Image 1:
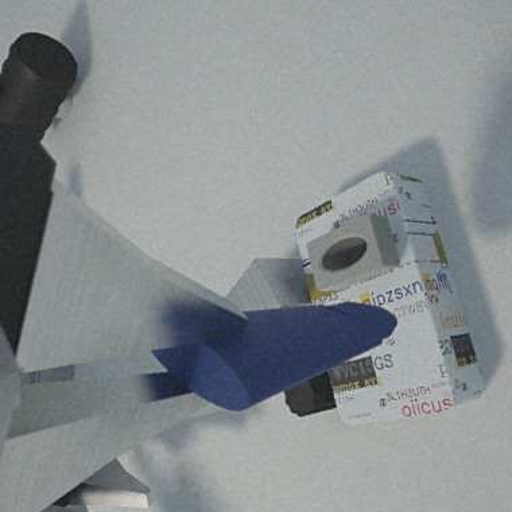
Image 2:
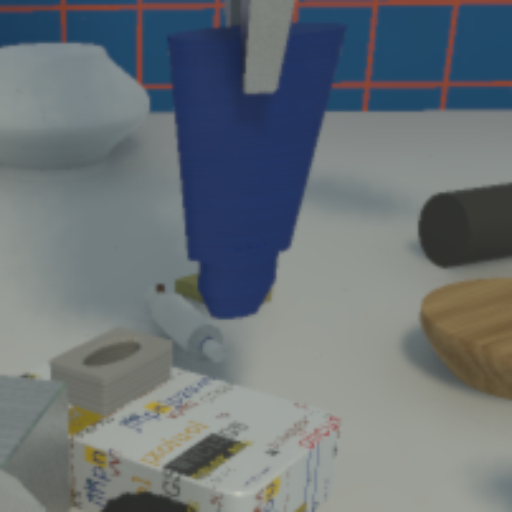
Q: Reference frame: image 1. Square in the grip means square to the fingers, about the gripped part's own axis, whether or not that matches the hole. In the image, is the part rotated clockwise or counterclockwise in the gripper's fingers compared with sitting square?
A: counterclockwise
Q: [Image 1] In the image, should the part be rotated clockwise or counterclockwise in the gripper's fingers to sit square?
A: clockwise
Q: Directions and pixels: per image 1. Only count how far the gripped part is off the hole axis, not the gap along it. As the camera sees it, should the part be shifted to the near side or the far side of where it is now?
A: the far side
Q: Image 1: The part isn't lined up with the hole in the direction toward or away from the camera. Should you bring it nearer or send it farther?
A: Farther
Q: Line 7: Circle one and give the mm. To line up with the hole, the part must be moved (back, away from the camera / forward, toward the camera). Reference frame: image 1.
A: Back, away from the camera, 23.2 mm
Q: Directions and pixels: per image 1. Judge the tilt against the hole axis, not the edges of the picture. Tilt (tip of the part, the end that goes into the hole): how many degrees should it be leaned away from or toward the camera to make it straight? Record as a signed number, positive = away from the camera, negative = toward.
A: 2°
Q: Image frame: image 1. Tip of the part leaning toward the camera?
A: Yes
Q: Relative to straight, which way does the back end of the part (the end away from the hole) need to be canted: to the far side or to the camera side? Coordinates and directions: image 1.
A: Camera side
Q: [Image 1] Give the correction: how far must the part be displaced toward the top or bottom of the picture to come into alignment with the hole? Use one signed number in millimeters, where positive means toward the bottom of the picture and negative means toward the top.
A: -20.4 mm
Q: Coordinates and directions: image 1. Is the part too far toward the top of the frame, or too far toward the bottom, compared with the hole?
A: Too far toward the bottom
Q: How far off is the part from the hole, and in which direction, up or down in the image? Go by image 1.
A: 20.4 mm down
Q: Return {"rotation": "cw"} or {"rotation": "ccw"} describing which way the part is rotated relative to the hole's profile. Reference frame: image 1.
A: {"rotation": "cw"}
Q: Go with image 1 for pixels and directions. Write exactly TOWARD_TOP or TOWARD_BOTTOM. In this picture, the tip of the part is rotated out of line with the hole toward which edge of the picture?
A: TOWARD_TOP
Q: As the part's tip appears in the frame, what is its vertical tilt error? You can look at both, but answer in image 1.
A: Tip tilted up
